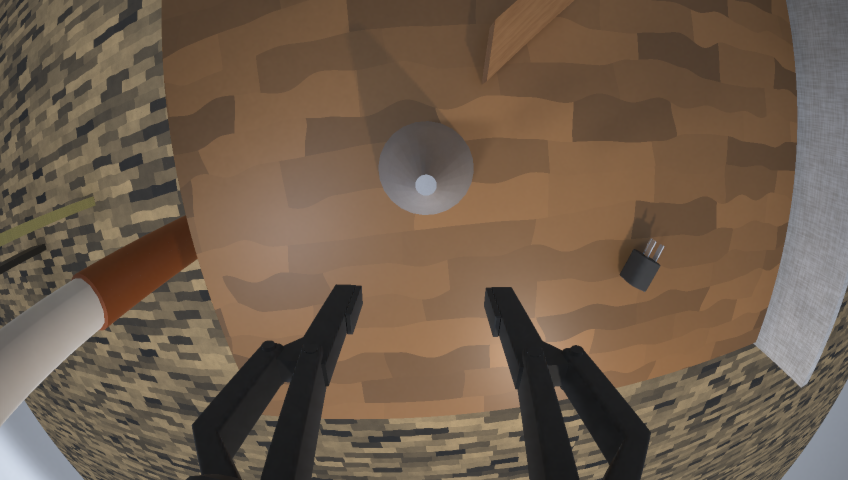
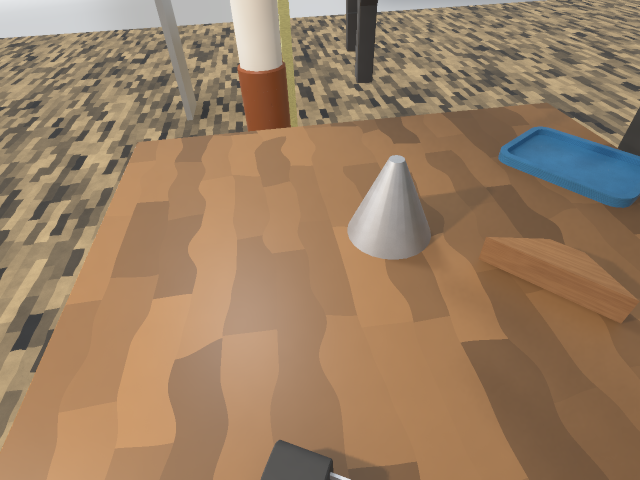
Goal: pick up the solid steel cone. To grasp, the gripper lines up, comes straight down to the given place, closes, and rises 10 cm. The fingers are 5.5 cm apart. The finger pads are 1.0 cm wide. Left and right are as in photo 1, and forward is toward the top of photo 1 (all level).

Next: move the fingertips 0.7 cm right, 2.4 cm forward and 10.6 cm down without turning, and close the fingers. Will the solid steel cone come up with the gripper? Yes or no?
No

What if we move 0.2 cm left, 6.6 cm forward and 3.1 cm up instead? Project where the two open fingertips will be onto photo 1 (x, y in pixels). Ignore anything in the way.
[327, 151] and [503, 153]

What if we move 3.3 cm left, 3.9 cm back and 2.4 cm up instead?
[292, 389] and [410, 398]
